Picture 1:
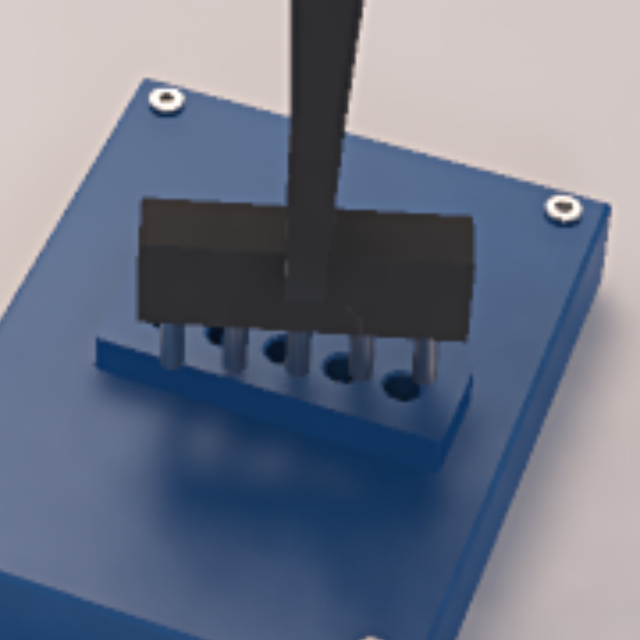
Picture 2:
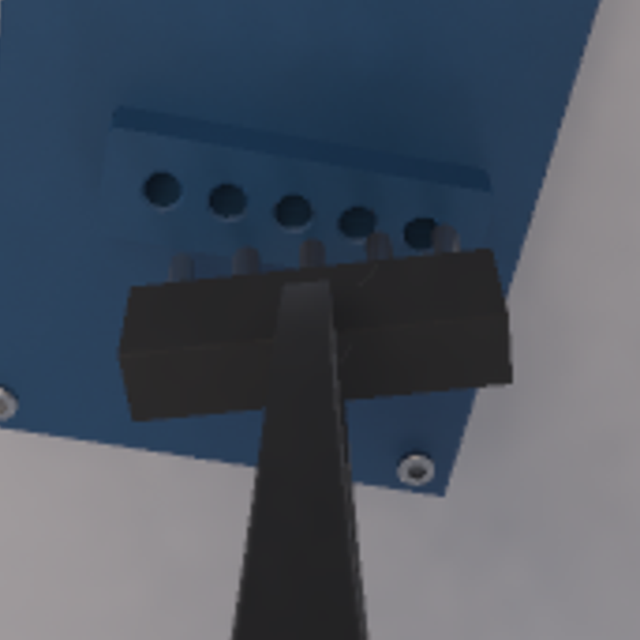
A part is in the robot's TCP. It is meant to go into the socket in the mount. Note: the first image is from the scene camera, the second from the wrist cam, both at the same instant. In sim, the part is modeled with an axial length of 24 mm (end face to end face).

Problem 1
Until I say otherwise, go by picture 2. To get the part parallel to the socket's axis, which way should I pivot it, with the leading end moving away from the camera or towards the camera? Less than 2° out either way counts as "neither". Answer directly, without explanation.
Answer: neither
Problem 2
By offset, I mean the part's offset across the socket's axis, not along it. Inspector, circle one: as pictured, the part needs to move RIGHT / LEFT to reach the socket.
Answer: Left
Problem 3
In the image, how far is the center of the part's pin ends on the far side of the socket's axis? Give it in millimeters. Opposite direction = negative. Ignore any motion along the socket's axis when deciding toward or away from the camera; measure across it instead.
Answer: 4
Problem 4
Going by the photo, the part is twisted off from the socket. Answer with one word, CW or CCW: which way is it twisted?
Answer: CCW
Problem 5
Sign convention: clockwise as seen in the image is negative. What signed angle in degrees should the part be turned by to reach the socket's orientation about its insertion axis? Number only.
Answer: -18
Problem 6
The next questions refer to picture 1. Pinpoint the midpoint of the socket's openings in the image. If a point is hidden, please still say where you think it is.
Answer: (283, 349)
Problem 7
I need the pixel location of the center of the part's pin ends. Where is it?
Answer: (297, 368)
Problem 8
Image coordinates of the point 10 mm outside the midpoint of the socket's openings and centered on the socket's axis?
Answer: (286, 294)
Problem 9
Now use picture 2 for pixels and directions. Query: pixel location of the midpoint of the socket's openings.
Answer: (293, 214)
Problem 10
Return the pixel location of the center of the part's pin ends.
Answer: (312, 250)
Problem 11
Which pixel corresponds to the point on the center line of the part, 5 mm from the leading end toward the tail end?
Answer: (313, 272)
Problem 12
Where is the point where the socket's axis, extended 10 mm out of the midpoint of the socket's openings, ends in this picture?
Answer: (293, 257)
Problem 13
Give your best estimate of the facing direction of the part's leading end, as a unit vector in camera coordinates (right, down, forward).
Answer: [0.01, -0.45, 0.89]
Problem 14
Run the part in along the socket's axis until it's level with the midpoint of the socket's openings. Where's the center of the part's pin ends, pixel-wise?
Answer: (312, 244)
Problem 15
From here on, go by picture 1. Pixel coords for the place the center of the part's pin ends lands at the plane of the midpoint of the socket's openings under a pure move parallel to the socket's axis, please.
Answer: (296, 376)
